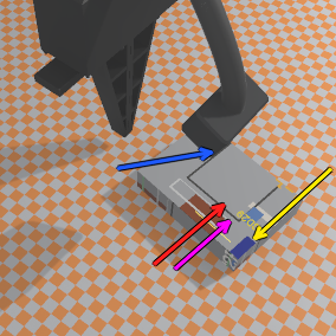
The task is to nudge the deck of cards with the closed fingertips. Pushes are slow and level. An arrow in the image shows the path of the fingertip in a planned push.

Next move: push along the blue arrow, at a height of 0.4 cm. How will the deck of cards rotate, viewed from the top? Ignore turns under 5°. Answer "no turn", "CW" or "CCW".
CW
